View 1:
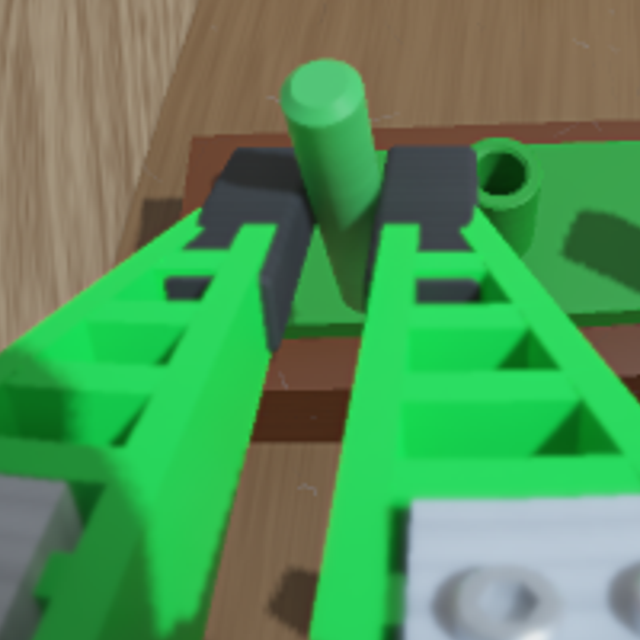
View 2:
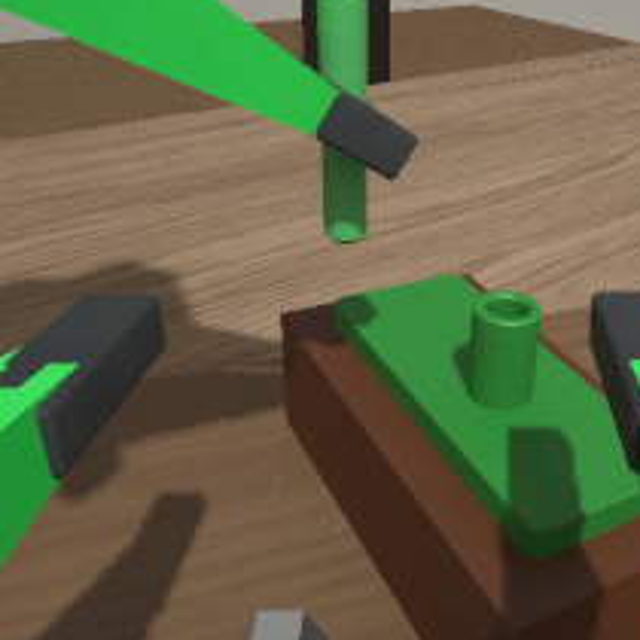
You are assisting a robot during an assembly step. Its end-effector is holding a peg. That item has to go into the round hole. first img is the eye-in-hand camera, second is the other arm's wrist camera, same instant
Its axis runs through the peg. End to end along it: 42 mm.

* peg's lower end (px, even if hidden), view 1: (369, 290)
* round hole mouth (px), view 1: (499, 171)
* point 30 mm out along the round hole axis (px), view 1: (507, 39)
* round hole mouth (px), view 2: (507, 306)
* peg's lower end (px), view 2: (346, 238)
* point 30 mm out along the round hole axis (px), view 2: (522, 145)
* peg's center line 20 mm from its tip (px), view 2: (344, 126)
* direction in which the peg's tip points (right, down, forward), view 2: [-0.07, 0.88, 0.46]
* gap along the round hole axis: 10.0 mm
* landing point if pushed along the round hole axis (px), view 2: (346, 287)
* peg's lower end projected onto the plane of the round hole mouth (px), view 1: (376, 321)

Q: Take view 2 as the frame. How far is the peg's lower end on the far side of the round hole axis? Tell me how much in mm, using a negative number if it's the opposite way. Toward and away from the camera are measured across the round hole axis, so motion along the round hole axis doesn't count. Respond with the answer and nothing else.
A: 4.7

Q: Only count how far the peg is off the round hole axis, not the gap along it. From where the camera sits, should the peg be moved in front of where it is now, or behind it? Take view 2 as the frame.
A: in front

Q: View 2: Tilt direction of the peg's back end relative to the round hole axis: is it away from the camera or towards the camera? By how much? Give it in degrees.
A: 1.3° away

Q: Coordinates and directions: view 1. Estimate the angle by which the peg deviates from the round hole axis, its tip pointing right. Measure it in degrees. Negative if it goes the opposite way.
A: 1.2

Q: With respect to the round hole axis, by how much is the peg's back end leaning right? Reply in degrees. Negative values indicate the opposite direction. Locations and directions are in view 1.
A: -1.2

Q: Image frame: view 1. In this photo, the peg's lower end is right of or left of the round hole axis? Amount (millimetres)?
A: 18.5 mm left
